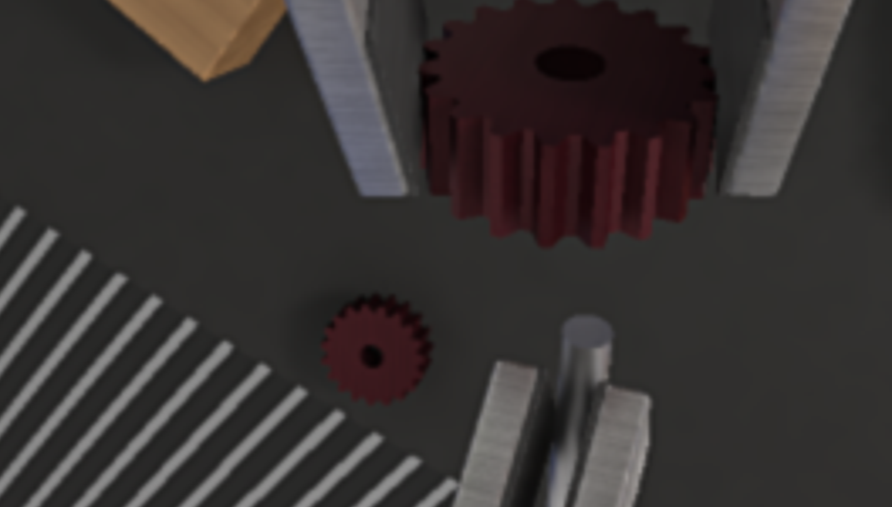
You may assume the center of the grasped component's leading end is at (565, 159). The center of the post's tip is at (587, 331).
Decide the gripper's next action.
Move the grasped component 4.9 mm to the right. Then push it straight on.
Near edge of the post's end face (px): (586, 348)
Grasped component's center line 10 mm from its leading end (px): (569, 88)
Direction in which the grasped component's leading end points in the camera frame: [-0.04, 0.77, 0.63]
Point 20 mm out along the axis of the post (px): (601, 211)
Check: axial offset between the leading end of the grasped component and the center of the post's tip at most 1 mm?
No
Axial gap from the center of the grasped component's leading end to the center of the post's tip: 27.3 mm
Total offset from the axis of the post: 4.9 mm
